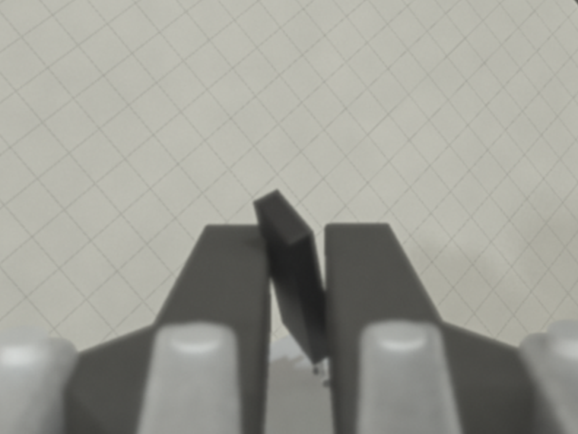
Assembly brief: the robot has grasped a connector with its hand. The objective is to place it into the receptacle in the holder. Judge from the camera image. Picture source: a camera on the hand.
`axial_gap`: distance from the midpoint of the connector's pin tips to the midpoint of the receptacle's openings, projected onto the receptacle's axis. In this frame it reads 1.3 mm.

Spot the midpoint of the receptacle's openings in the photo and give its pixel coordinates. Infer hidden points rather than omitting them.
[326, 382]
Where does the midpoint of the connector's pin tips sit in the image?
[313, 362]
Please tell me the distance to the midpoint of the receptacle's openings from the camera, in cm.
13.4 cm
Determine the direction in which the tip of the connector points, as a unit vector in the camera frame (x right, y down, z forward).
[0.13, 0.75, 0.65]
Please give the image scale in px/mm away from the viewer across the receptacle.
6.0
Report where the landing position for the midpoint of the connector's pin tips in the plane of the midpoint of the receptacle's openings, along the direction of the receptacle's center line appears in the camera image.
[313, 368]
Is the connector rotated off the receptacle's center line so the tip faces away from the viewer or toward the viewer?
away
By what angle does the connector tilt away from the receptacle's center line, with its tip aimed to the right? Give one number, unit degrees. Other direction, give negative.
7
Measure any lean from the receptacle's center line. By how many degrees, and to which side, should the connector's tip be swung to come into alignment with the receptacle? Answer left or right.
7 degrees, left
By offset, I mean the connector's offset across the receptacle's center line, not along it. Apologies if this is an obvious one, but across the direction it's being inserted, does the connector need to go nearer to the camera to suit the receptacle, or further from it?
nearer
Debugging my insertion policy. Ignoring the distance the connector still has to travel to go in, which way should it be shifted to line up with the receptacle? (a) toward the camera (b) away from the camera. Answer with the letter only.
a
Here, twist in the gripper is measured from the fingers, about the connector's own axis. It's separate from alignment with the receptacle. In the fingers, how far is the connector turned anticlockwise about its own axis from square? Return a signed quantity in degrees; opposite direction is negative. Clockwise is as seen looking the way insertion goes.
31
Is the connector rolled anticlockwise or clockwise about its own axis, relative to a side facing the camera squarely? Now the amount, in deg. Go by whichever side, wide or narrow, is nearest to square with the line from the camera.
anticlockwise, 21°
